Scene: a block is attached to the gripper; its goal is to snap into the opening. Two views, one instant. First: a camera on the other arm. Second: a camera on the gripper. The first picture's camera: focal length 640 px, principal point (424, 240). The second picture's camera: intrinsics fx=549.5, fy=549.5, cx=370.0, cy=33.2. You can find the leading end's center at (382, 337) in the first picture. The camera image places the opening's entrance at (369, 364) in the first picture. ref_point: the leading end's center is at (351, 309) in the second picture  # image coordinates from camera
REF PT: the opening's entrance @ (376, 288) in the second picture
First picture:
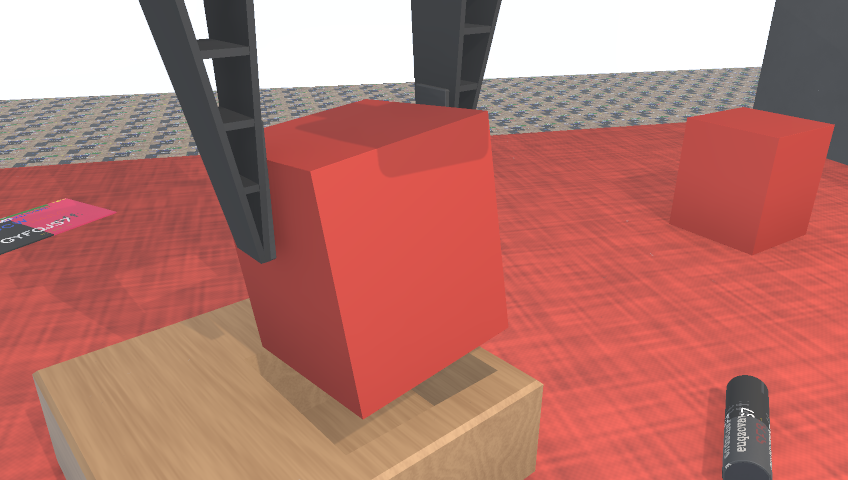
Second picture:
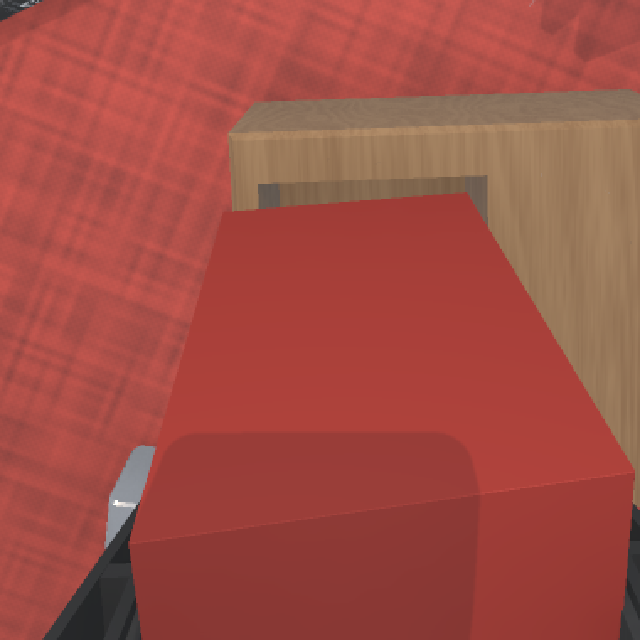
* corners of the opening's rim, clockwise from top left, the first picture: (243, 359), (385, 302), (497, 370), (345, 455)
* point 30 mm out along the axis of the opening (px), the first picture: (366, 281)
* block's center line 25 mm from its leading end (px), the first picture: (369, 268)
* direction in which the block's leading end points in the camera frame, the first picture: [0.13, 0.91, 0.39]
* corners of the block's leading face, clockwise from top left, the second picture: (223, 211), (466, 192), (464, 394), (240, 421)
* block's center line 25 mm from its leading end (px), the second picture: (361, 393)
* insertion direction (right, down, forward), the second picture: [-0.02, -0.10, 0.99]
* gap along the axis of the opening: 7.3 mm
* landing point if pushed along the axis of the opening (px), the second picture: (352, 292)
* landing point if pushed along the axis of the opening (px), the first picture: (383, 356)
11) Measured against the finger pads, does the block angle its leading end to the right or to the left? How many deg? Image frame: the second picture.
6° left
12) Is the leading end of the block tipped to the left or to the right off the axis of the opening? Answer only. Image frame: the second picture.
left
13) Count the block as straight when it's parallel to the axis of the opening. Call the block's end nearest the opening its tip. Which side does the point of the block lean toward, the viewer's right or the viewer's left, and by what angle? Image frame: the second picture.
The viewer's left, 6°
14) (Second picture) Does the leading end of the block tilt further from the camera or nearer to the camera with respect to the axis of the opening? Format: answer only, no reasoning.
nearer
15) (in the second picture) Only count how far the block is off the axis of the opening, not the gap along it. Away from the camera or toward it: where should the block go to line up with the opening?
Toward it
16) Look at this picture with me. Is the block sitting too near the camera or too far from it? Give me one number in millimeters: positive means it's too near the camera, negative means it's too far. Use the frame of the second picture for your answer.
-0.9 mm
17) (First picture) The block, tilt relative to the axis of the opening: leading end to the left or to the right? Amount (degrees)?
8° right
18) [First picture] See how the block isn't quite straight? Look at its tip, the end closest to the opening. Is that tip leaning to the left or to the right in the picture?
Right
